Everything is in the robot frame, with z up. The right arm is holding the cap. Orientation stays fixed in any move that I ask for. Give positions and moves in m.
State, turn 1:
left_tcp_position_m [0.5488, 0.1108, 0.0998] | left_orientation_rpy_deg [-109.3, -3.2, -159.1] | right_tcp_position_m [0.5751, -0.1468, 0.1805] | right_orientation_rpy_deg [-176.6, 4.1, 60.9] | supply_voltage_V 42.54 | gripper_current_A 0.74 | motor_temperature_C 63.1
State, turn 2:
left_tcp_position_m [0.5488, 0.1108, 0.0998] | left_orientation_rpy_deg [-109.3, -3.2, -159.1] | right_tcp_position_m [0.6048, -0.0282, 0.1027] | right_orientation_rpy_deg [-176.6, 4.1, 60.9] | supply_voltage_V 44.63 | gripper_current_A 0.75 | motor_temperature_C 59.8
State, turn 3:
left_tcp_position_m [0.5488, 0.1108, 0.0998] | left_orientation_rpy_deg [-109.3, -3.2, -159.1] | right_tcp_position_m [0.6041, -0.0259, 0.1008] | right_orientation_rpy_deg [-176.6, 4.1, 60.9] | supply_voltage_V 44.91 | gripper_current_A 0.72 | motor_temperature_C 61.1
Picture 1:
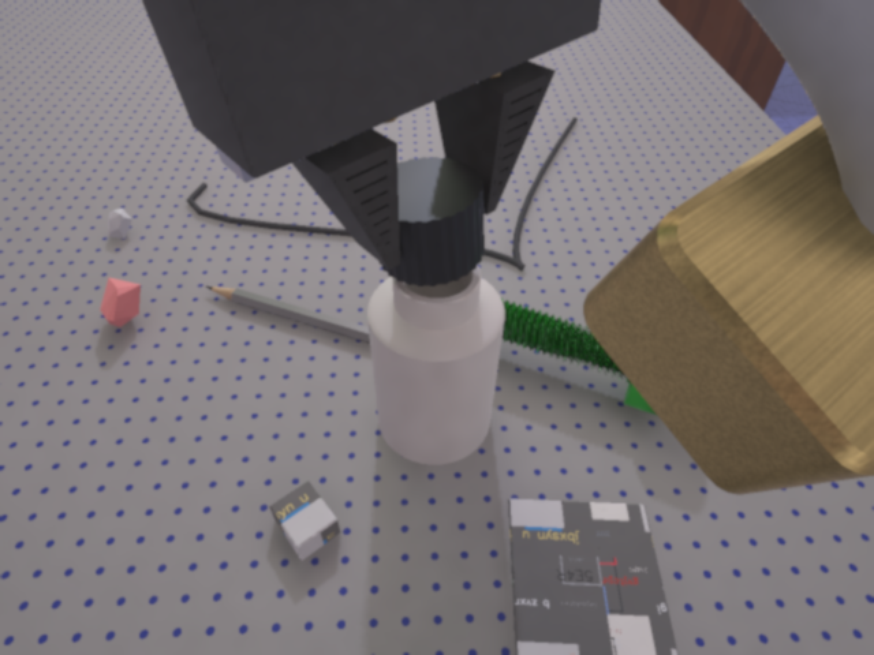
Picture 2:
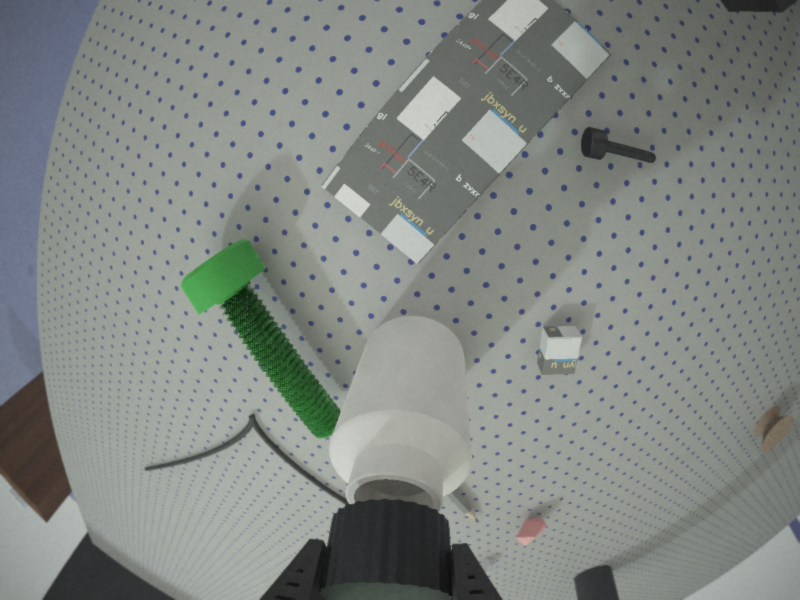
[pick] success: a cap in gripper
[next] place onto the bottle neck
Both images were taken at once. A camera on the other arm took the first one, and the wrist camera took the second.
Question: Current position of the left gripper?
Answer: [0.5488, 0.1108, 0.0998]
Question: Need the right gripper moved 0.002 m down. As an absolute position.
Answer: [0.6041, -0.0259, 0.0988]
